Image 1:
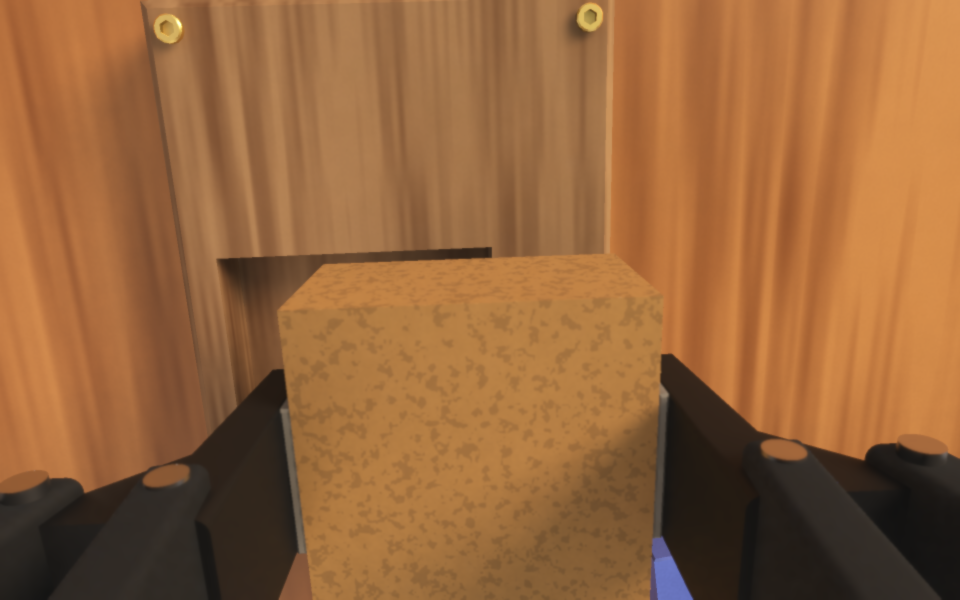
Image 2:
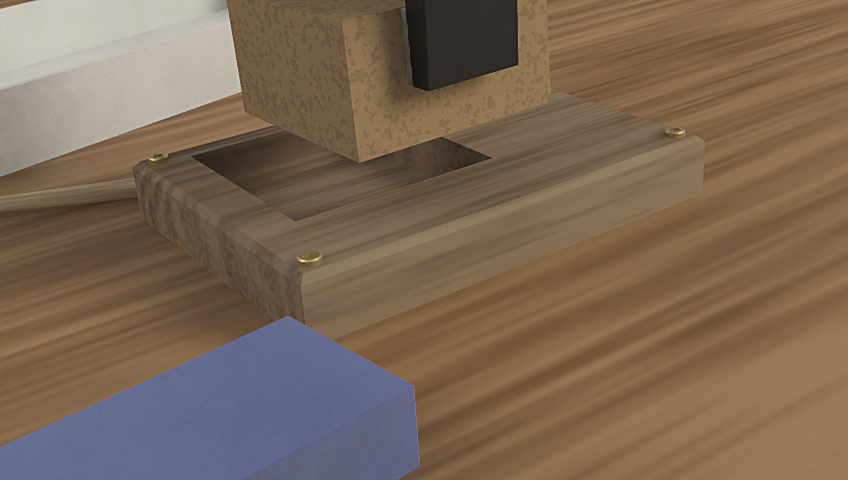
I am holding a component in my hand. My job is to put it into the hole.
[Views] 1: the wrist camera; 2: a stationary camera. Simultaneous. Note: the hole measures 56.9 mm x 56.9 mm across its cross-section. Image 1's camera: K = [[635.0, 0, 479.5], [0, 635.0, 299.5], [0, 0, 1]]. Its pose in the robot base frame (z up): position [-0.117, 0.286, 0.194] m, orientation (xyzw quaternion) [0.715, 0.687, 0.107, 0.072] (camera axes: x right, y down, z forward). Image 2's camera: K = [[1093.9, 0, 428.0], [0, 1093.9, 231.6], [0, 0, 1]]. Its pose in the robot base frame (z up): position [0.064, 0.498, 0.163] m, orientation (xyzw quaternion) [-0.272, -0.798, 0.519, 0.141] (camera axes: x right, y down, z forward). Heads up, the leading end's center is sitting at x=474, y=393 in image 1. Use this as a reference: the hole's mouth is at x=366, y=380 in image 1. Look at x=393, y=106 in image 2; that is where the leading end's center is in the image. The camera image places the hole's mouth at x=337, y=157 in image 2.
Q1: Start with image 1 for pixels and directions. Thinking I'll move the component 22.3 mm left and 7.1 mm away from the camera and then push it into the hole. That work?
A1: Yes. It's already straight, so go ahead.
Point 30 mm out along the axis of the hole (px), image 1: x=345, y=445
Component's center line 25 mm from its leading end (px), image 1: x=477, y=459
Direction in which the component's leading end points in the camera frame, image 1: [-0.02, -0.27, 0.96]
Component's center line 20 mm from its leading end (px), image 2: x=385, y=23
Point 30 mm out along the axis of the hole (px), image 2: x=326, y=43
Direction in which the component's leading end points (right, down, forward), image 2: [0.09, 0.91, 0.41]
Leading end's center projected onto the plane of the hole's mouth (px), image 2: x=399, y=178
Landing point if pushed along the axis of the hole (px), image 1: x=470, y=360

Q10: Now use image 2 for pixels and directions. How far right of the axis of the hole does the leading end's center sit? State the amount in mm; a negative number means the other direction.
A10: +14.8
